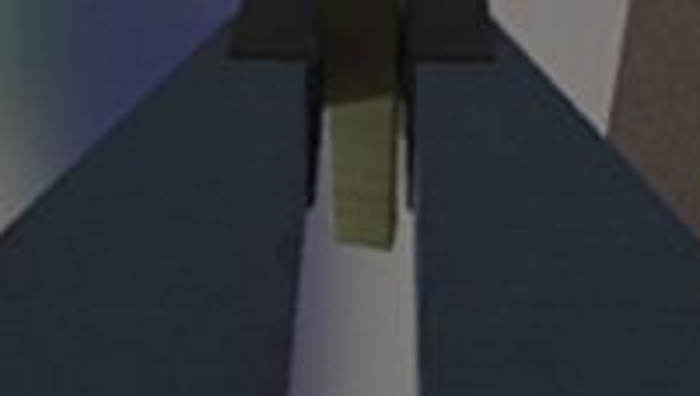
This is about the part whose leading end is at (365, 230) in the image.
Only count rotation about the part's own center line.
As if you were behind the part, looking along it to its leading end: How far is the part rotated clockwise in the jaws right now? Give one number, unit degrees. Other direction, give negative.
10
